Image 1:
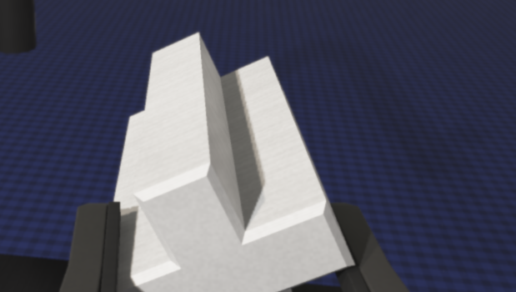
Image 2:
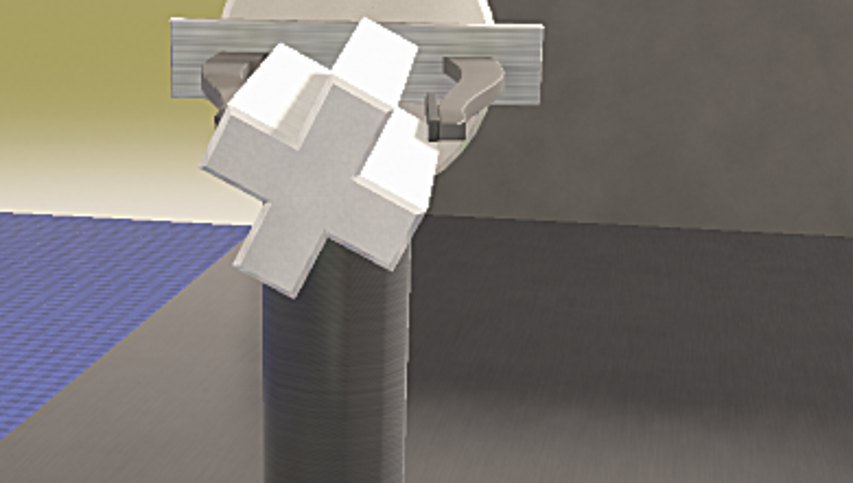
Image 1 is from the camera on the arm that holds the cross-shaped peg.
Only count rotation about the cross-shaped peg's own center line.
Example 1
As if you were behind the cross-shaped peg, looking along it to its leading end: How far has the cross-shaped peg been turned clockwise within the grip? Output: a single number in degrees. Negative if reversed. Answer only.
-27

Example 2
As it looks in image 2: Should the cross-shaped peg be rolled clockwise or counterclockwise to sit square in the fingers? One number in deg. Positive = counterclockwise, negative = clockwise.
+27
